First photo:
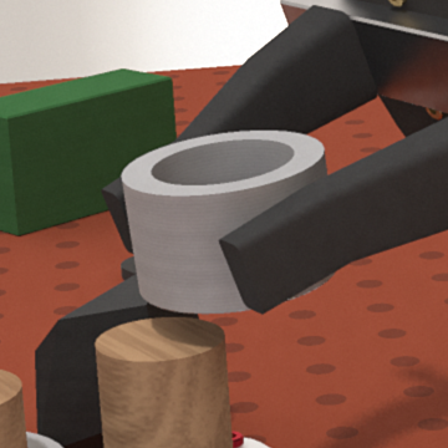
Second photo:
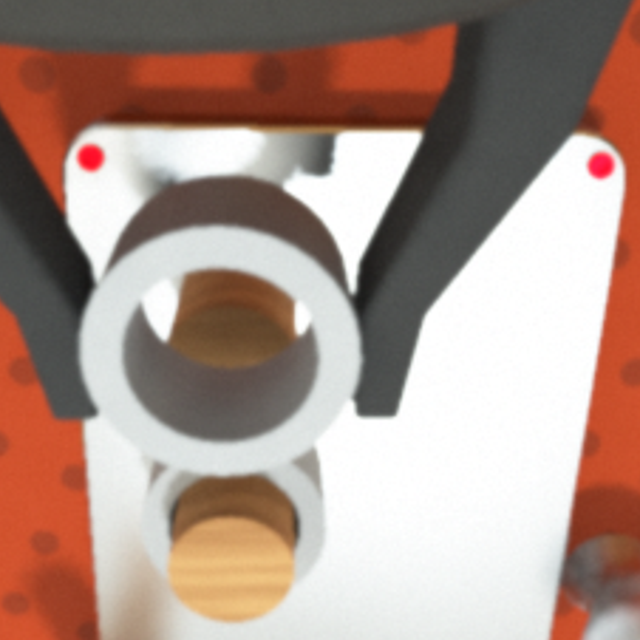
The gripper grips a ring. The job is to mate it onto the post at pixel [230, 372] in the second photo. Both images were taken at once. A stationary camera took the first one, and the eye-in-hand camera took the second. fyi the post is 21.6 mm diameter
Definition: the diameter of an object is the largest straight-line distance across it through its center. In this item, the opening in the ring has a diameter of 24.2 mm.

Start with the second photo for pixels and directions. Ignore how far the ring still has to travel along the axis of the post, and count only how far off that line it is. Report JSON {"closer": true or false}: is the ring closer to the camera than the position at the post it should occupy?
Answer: {"closer": true}
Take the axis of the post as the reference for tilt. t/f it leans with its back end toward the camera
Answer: false
